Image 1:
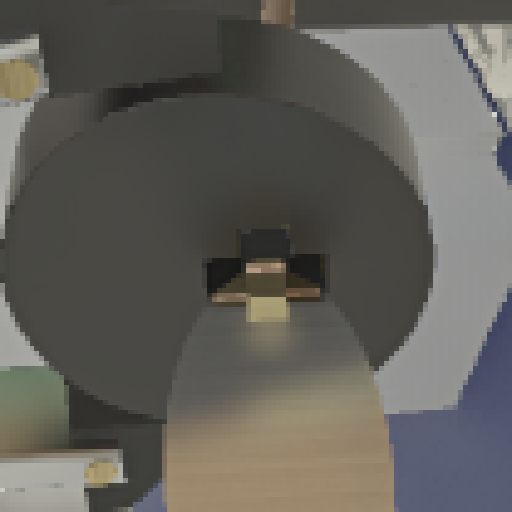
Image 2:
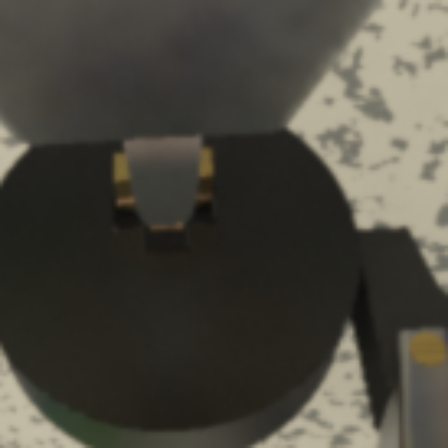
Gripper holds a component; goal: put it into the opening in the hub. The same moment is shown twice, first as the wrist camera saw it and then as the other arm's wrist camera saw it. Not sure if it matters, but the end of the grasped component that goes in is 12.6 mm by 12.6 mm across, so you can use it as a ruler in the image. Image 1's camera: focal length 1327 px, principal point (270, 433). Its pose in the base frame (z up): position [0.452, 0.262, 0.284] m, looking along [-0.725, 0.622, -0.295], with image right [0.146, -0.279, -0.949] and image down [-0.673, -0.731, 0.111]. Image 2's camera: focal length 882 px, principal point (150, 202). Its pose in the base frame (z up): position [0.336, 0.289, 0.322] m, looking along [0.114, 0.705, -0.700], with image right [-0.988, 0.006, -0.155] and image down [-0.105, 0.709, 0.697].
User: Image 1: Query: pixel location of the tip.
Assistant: (265, 278)
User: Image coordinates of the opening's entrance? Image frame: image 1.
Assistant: (265, 277)
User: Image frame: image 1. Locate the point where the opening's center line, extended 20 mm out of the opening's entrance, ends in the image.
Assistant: (273, 394)
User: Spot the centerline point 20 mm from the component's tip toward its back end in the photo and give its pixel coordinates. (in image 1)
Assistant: (273, 396)
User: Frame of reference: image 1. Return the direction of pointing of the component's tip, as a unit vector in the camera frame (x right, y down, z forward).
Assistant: [-0.05, -0.74, 0.67]
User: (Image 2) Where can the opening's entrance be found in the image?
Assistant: (164, 206)
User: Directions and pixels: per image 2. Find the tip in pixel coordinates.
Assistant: (165, 206)
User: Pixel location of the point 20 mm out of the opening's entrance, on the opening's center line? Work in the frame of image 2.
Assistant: (159, 121)
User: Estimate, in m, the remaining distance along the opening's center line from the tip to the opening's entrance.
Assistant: 0.0002 m
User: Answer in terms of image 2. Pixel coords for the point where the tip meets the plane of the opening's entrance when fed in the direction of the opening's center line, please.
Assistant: (165, 206)
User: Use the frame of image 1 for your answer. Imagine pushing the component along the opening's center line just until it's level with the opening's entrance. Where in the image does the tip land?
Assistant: (265, 277)
